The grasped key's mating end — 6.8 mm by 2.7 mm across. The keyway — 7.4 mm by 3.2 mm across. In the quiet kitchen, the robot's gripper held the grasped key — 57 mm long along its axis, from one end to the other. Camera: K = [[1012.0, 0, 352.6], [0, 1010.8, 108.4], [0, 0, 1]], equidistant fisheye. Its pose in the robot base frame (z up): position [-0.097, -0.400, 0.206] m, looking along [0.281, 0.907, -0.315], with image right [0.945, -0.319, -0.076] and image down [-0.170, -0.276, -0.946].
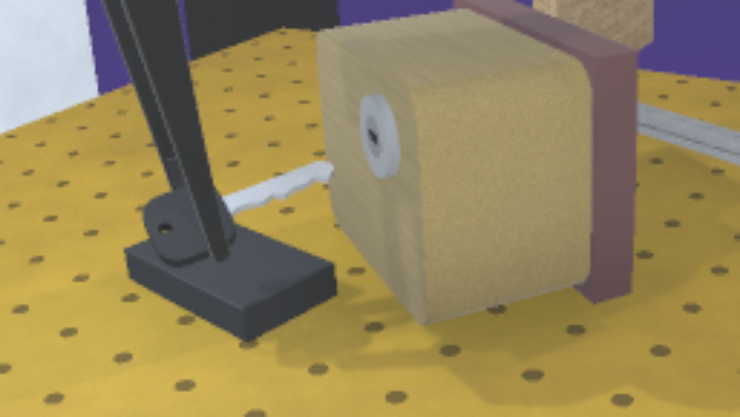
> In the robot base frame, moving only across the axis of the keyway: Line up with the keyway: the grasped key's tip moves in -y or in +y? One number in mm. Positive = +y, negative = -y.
1

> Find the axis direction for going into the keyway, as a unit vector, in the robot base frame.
[1.00, 0.00, 0.00]

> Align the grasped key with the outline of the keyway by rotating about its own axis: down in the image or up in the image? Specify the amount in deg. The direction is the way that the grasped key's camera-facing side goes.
Can't tell exactly from this view: somewhere between 69 deg up and 12 deg up. I'd look again from closer, or from another side.

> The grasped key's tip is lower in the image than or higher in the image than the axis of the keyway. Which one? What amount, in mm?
Lower, 7 mm

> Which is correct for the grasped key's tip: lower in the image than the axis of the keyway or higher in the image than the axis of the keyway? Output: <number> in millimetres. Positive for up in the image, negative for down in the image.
-7

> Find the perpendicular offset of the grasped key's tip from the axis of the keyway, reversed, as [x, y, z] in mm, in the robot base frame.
[0.0, 0.7, 7.0]

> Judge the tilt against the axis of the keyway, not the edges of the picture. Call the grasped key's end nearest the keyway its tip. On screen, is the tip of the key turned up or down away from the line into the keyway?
up

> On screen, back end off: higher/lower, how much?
Lower, 10°

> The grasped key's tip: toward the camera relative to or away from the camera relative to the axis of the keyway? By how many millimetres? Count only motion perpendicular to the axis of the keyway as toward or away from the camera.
Unclear from this view: somewhere between 4 mm toward and 9 mm away. I'd look again from closer, or from another side.

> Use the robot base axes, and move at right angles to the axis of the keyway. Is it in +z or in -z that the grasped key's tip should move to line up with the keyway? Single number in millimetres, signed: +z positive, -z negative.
7

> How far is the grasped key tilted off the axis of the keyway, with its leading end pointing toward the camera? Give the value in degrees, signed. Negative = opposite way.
-3

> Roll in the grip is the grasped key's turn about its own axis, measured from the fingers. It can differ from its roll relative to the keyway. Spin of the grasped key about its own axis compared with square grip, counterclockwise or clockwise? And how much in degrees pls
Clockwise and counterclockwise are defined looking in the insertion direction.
Hard to tell from this view: probably between 68 deg clockwise and 11 deg clockwise. A closer look or another angle would help.

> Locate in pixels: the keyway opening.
[373, 137]

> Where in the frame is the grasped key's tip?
[332, 168]

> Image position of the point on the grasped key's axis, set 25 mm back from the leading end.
[254, 198]

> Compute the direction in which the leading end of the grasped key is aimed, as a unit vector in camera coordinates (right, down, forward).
[0.88, -0.33, 0.34]

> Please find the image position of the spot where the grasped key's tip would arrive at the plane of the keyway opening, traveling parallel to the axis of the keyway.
[375, 159]

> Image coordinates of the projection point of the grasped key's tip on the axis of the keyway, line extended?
[329, 145]

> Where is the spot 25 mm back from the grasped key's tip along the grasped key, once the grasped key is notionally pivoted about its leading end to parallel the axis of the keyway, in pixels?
[249, 184]
